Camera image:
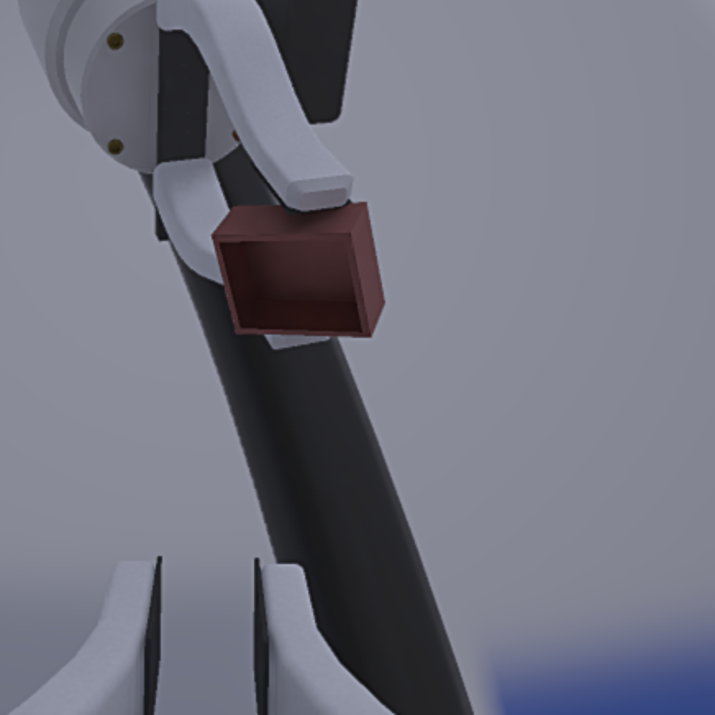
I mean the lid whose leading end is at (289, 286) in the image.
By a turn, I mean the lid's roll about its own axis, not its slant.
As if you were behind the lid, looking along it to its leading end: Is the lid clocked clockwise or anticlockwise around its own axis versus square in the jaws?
Clockwise
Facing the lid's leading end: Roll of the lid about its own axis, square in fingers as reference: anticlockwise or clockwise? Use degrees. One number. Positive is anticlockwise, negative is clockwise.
17
